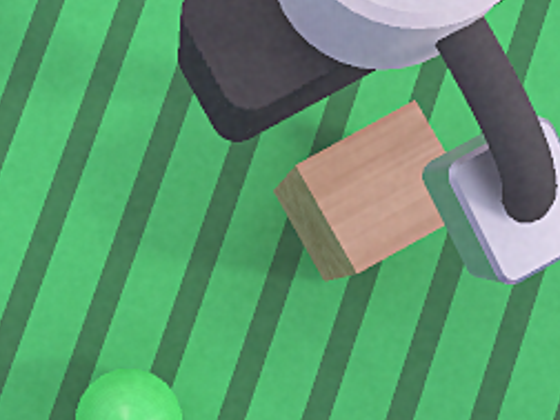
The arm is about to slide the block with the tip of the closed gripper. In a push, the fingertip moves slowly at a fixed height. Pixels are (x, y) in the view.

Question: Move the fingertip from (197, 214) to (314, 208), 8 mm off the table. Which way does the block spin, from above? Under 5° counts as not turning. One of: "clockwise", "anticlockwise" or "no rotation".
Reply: no rotation
